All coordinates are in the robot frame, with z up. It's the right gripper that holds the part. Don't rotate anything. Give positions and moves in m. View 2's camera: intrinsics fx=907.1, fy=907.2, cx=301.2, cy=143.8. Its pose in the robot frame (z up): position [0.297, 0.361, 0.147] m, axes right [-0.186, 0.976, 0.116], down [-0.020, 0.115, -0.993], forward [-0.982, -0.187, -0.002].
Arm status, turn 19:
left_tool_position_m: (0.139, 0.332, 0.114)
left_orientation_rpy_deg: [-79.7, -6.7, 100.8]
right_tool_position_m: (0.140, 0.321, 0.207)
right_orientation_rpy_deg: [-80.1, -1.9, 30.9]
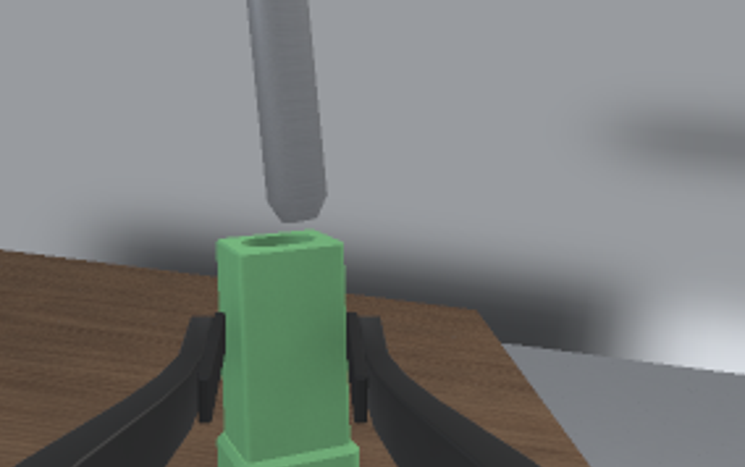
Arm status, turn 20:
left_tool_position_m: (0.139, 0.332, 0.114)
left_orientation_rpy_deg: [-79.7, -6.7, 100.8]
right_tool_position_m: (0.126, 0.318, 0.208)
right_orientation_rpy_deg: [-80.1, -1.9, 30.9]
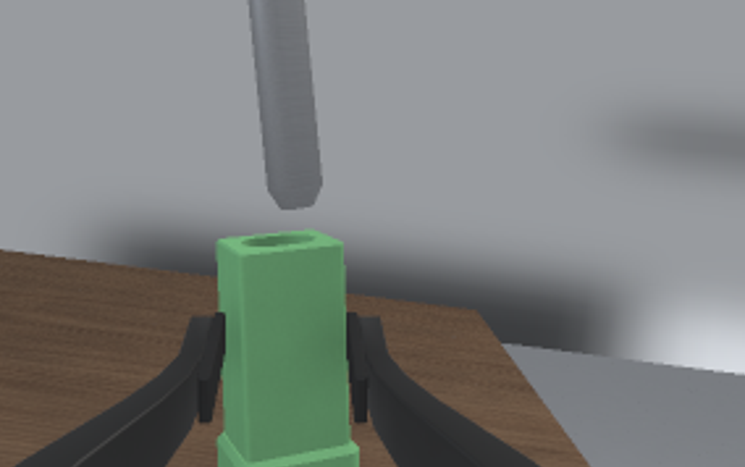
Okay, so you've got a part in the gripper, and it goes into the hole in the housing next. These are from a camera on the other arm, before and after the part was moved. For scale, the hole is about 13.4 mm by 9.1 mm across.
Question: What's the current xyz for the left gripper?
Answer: (0.139, 0.332, 0.114)

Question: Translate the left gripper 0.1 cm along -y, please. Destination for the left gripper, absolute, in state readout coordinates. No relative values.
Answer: (0.139, 0.331, 0.114)
